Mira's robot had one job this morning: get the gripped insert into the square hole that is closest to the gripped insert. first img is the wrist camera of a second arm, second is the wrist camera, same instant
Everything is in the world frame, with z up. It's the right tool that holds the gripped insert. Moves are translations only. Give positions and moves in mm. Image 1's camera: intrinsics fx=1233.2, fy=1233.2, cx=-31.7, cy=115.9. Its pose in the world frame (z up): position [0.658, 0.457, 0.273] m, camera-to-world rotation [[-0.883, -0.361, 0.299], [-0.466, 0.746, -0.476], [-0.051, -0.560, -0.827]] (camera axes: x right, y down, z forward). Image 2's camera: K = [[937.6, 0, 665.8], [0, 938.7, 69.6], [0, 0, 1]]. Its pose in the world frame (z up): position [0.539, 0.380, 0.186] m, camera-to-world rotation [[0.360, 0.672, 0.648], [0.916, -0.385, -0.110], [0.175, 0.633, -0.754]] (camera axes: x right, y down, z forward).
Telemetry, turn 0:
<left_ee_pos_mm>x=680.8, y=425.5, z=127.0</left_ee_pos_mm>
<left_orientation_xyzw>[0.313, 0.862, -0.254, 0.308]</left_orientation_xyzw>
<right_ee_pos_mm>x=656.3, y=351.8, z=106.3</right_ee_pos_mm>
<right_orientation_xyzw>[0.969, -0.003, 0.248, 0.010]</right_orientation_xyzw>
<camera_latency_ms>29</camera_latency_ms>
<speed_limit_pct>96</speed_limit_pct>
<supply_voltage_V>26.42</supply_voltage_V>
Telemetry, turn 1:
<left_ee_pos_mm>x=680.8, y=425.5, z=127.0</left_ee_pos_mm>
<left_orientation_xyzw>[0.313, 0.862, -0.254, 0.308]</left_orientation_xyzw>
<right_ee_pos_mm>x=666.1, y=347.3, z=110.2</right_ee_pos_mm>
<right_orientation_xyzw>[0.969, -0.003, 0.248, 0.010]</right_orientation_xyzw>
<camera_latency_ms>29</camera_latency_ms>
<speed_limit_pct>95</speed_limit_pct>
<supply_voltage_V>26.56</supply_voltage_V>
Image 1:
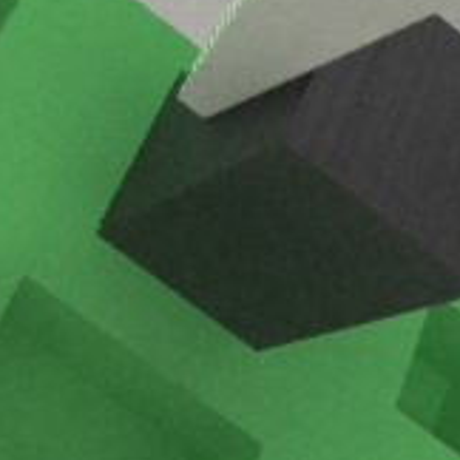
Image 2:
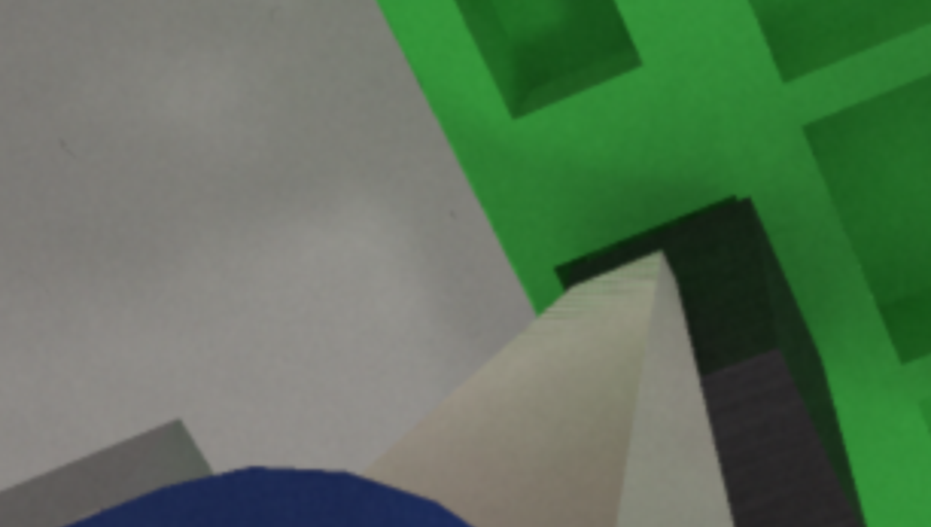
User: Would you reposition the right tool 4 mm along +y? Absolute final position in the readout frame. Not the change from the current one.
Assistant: x=666.1, y=351.3, z=110.2
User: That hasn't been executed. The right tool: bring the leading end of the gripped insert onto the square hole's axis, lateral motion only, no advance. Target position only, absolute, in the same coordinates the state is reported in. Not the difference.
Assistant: x=665.8, y=344.5, z=110.0
